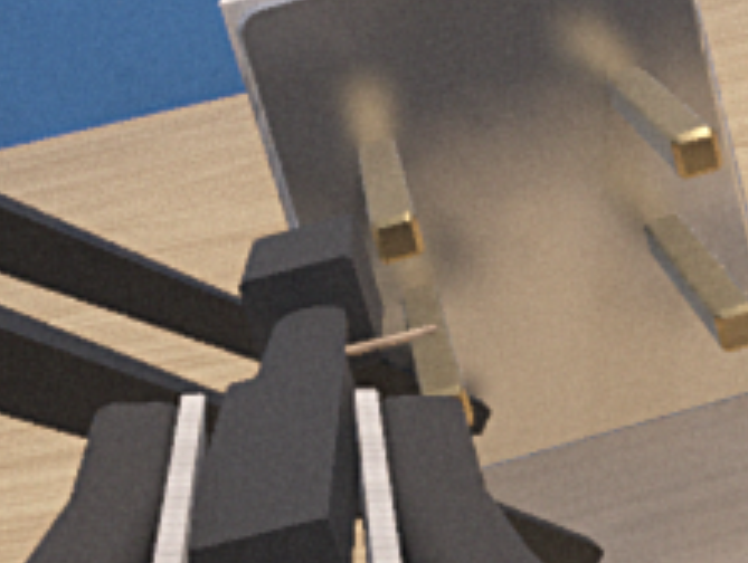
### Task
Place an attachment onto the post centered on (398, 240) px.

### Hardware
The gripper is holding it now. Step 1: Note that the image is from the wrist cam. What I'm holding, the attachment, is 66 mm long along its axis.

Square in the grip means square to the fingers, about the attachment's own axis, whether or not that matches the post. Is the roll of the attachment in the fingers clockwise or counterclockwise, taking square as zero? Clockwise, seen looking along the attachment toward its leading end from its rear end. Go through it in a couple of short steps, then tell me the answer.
Across its leading end, its midline runs from (265, 289) to (370, 262)
Square in the fingers, that would run from (263, 275) to (372, 275)
So it's rolled about 15° counterclockwise
Answer: counterclockwise
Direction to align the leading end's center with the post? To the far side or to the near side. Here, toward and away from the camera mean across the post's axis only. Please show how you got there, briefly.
Leading end at (318, 275), post at (398, 240)
Gap along the axis ≈ 16.5 mm
Pushed straight on, it lands at (315, 234)
Its miss has a component of 17.7 px to the near side
Scale that way ≈ 7.76 px/mm
Offset = 17.7 / 7.76 = 2.3 mm
Answer: far side
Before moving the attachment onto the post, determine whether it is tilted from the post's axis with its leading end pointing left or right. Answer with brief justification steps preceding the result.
Leading end at (318, 275)
50 mm back along its center line: (282, 474)
If it were straight, that would be at (328, 463)
The difference has a component of 47.3 px left
At about 12.1 px/mm, that's 47.3 / 12.1 = 3.9 mm
Its rear end leans asin(3.9 / 50) = 4° that way, so its leading end points right
Answer: right
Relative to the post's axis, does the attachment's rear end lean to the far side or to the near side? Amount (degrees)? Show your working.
If it were straight, the attachment would be seen about 18° from end-on
It's seen about 19° from end-on
Its rear end leans 19 - 18 = 1° to the far side, so its leading end points to the near side
Answer: 1° to the far side
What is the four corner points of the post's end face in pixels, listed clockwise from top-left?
(377, 229), (410, 219), (419, 251), (386, 260)
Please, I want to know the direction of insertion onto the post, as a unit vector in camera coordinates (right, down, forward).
[-0.04, -0.20, 0.98]
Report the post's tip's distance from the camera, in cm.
19.8 cm
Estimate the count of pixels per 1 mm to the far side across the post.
7.7
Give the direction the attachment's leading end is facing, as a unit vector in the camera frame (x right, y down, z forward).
[0.04, -0.22, 0.98]
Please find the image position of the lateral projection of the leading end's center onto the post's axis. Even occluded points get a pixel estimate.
(408, 282)
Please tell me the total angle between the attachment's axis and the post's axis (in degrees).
5
